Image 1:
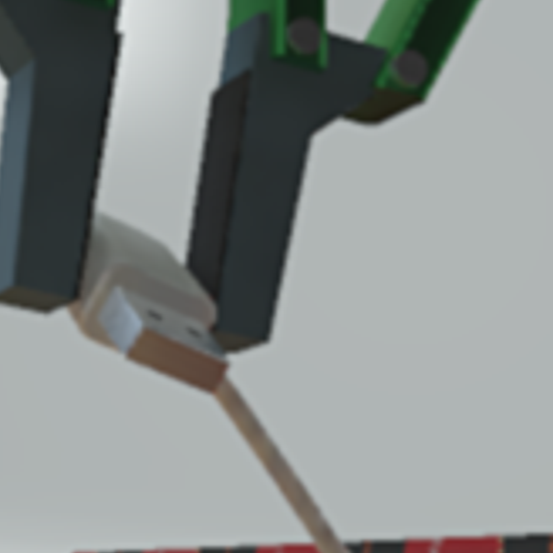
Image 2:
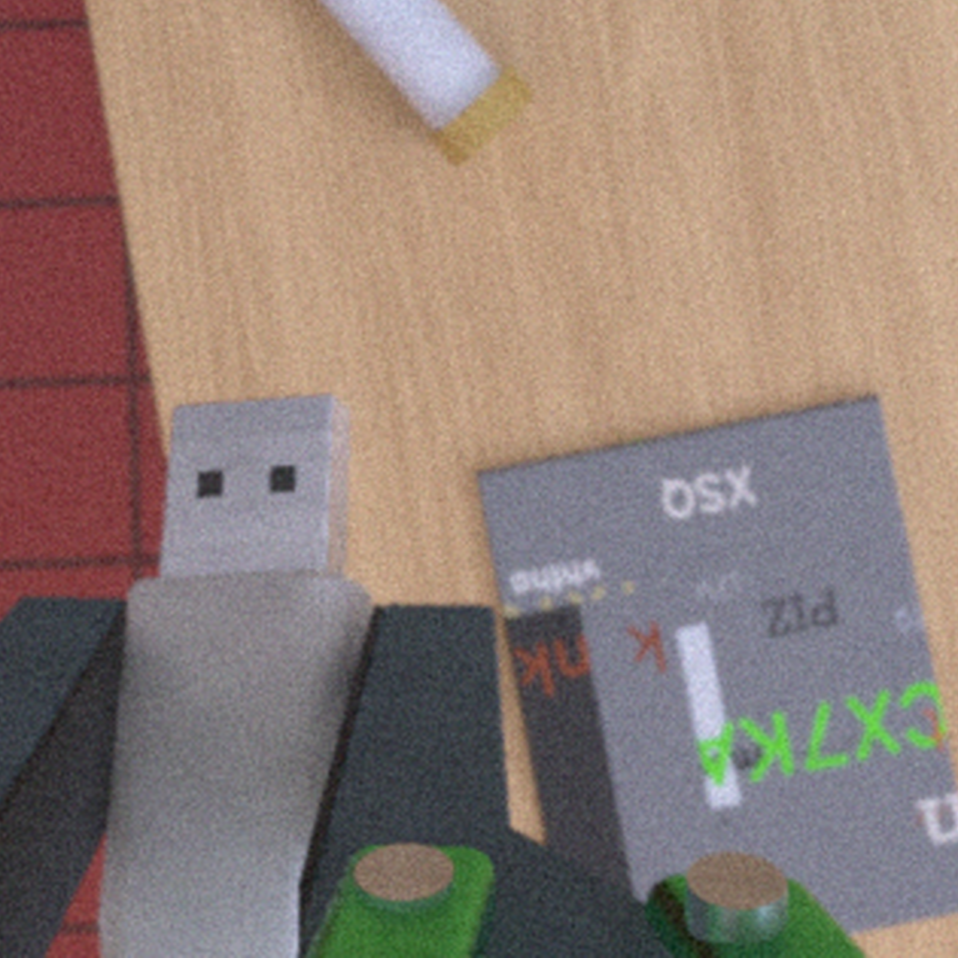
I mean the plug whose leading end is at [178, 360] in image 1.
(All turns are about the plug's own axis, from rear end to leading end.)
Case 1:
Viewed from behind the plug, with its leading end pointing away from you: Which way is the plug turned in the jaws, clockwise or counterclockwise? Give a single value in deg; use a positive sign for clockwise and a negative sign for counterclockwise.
-11

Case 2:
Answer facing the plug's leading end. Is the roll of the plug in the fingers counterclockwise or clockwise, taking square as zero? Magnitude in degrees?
11° clockwise
